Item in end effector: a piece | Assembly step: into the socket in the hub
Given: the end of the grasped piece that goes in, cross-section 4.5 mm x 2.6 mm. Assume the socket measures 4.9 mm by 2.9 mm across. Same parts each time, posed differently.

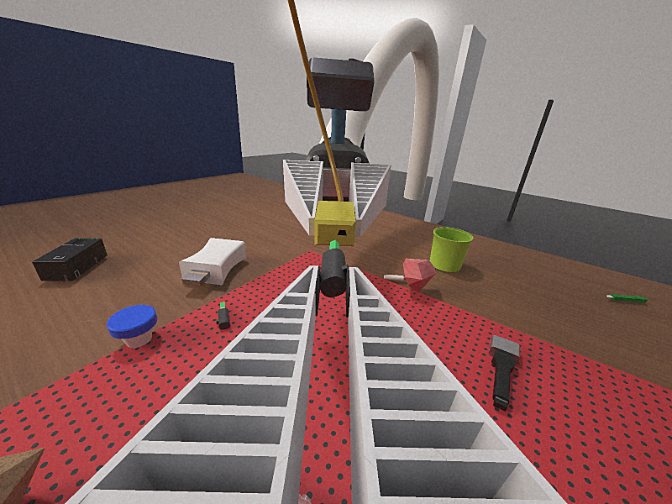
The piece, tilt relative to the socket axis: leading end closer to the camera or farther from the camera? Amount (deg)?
farther, 1°
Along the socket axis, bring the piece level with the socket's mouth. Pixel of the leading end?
[334, 232]

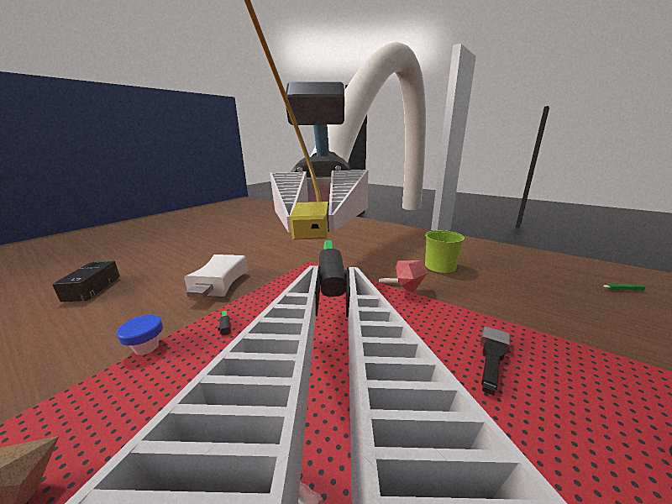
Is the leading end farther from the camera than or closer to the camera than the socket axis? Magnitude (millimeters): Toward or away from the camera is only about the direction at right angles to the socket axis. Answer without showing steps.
closer, 4.5 mm
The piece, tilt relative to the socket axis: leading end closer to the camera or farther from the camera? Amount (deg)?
closer, 2°
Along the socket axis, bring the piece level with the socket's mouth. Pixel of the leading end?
[330, 221]

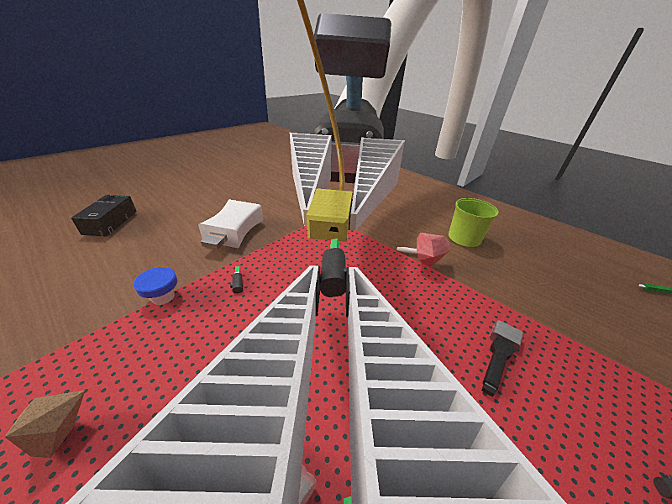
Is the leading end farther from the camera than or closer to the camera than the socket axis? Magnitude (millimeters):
closer, 0.7 mm
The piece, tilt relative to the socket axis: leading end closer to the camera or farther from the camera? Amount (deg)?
farther, 11°
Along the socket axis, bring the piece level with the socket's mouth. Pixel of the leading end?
[337, 228]

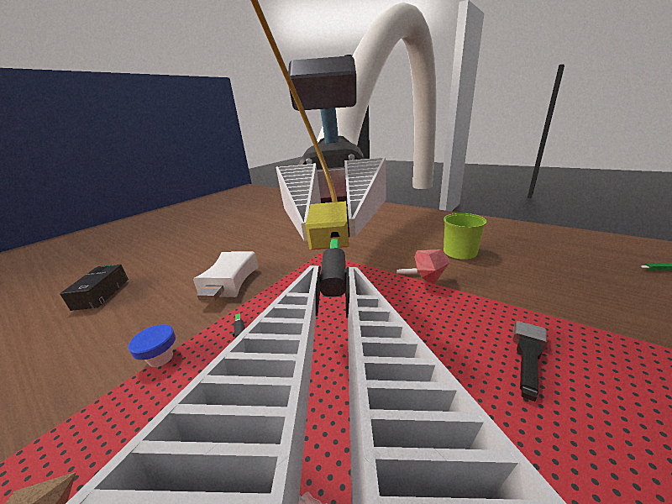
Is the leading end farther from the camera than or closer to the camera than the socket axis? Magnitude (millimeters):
closer, 0.1 mm
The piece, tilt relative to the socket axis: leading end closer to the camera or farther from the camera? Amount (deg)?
0°
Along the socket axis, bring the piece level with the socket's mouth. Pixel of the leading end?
[334, 234]

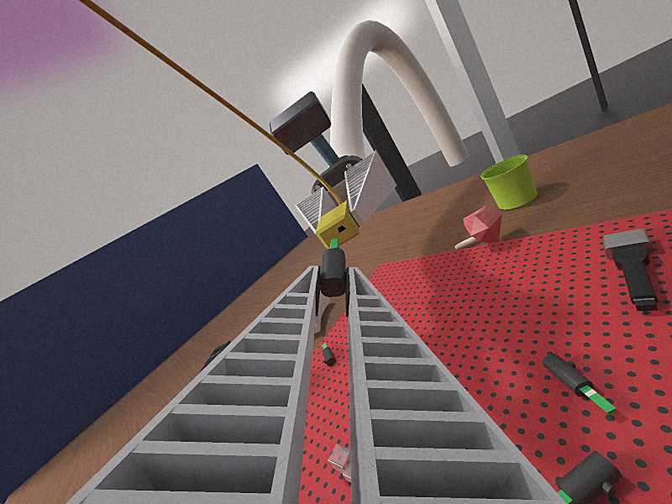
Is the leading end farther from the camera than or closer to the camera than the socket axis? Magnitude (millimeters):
closer, 2.6 mm
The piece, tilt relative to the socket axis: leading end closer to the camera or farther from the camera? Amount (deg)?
closer, 5°
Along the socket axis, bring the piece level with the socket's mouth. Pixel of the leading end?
[337, 223]

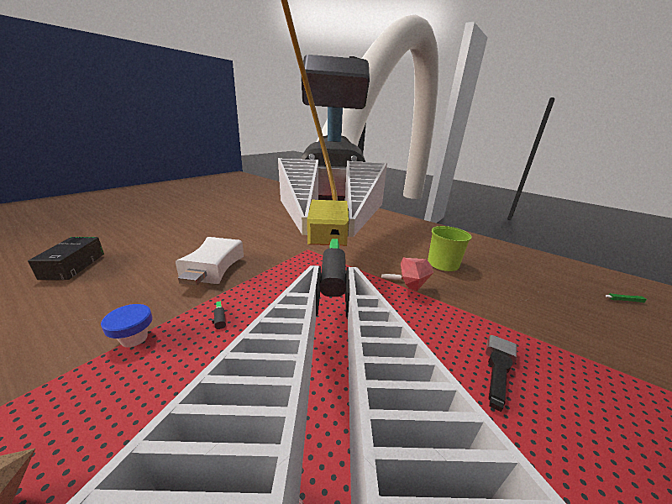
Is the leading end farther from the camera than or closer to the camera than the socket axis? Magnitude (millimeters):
0.0 mm
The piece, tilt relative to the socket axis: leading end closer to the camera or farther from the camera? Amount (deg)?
0°
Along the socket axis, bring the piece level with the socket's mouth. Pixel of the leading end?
[335, 232]

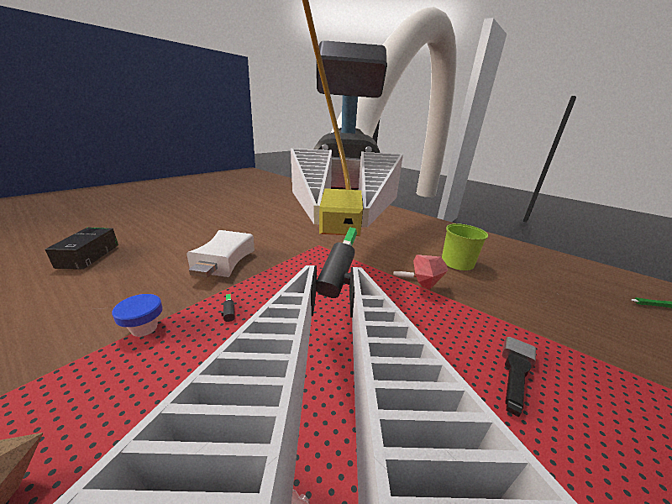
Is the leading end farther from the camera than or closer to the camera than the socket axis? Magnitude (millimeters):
farther, 0.3 mm
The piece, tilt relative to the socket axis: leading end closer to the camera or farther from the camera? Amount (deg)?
closer, 14°
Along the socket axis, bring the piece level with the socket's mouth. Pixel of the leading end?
[352, 221]
